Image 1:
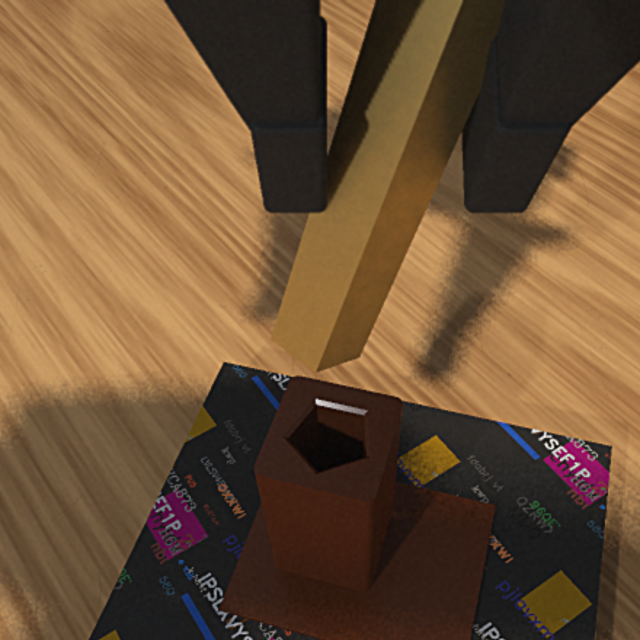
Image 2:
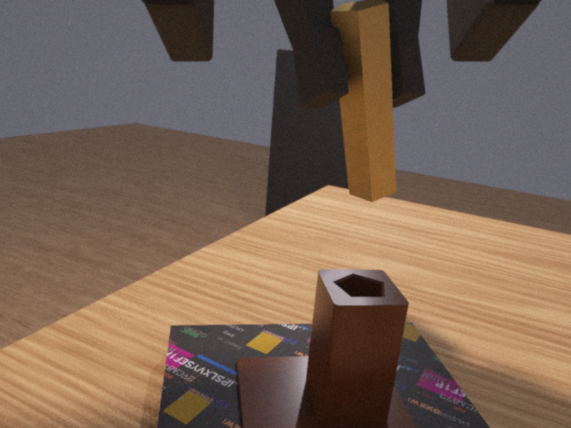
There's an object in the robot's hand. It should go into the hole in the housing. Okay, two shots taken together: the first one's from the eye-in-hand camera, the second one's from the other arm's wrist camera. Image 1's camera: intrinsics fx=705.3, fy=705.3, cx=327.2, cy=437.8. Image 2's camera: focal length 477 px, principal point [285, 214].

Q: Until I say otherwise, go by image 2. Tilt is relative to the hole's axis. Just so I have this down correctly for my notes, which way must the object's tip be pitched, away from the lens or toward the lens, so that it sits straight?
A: Toward
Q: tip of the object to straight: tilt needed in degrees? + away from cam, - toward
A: -16°
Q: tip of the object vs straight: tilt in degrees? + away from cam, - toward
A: +16°
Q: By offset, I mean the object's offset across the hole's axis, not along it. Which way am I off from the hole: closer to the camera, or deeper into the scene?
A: Deeper into the scene.
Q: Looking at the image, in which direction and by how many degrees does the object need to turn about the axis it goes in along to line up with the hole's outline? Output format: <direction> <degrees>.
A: clockwise 17
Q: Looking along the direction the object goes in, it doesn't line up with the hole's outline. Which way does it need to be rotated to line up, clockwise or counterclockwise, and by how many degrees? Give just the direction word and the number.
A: clockwise 17
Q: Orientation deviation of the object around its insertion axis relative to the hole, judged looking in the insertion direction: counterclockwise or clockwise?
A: counterclockwise
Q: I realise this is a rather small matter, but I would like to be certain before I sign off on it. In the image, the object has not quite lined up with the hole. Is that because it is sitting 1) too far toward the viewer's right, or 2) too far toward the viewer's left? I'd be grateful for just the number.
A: 2
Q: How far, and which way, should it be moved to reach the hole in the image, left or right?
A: 0.9 mm right
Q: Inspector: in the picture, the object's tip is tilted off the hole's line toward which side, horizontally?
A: Right
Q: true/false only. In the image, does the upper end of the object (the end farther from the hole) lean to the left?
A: true
